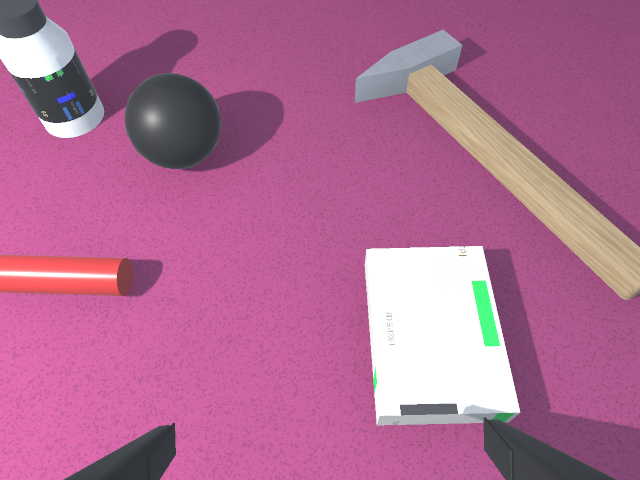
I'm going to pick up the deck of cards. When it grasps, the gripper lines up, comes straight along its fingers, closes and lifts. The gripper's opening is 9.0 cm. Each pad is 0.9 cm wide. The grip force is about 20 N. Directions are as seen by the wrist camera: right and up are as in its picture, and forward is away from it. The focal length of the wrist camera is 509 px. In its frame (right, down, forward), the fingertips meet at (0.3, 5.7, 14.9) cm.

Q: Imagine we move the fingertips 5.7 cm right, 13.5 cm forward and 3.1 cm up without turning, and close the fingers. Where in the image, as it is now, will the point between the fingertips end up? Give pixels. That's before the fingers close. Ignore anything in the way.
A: (427, 287)

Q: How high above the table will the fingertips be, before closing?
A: 1.7 cm

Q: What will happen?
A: It's held firmly, and lifts cleanly.

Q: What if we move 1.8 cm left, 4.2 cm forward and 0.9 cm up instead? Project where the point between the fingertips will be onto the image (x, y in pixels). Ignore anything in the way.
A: (278, 368)
